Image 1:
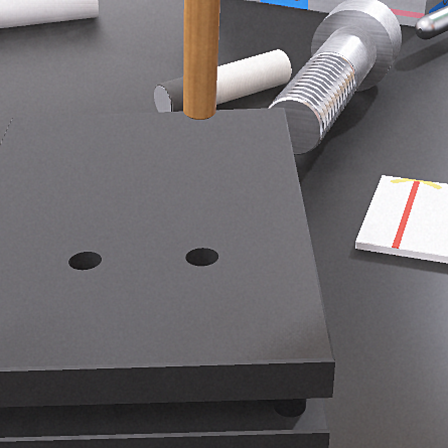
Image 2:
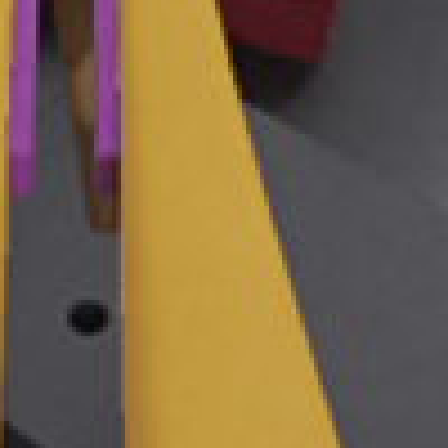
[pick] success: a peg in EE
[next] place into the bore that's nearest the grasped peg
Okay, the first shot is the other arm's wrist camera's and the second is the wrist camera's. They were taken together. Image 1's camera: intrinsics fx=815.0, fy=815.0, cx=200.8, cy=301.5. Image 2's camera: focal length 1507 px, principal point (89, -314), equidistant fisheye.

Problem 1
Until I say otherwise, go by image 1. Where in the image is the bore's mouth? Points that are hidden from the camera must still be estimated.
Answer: (202, 256)
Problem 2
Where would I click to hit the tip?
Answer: (199, 113)
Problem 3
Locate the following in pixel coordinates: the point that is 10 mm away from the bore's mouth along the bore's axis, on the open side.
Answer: (199, 203)
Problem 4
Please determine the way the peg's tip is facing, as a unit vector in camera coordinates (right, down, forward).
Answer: [-0.02, 0.75, 0.67]
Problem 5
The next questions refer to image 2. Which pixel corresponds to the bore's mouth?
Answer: (88, 317)
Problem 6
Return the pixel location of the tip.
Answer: (109, 220)
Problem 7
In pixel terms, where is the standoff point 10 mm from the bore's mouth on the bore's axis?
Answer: (89, 273)
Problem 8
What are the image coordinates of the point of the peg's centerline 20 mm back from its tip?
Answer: (93, 105)
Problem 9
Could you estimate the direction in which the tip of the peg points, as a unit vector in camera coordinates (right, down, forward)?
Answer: [0.09, 0.84, 0.54]
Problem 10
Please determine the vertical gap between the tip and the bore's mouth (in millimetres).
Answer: 23.9
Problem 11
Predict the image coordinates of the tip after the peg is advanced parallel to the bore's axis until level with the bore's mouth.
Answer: (104, 332)
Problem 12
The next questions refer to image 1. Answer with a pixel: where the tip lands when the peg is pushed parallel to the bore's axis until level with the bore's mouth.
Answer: (205, 247)
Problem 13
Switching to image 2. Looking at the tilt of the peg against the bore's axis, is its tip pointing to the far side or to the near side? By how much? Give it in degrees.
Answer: 0°
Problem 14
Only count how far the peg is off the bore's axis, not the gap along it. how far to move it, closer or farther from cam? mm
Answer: farther, 2.2 mm
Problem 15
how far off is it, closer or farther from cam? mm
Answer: closer, 2.2 mm
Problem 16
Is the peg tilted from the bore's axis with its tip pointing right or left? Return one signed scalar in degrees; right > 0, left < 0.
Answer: 6
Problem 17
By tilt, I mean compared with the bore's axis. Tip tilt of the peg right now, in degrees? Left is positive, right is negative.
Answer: -6°
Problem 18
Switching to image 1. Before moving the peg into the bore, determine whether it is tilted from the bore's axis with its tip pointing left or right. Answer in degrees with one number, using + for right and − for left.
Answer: -3
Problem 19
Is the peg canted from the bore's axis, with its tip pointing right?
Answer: no
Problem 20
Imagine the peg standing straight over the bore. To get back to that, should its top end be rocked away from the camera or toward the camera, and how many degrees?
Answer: Away from the camera, 5 degrees.
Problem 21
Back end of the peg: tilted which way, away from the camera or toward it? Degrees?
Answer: Toward the camera, 5°
